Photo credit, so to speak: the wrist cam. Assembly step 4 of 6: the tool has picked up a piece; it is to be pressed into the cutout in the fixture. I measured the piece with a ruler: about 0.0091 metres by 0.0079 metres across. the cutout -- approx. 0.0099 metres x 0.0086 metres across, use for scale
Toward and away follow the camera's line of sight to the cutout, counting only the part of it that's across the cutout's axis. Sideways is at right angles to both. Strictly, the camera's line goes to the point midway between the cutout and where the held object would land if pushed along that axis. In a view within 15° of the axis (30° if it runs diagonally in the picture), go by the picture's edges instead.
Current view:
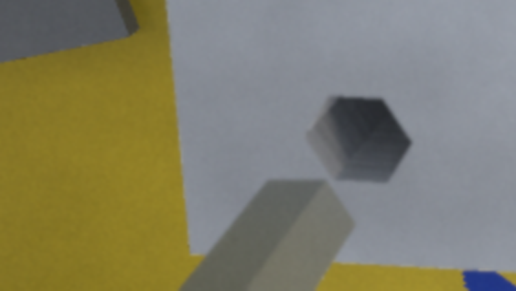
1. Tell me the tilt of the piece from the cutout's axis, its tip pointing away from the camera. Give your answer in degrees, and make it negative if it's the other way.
+7
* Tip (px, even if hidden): (301, 220)
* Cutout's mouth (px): (358, 139)
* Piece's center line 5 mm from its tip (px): (275, 255)
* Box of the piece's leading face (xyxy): [254, 182, 347, 258]
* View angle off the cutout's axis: 39°
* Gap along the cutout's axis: 11.3 mm
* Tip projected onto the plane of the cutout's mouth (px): (363, 143)
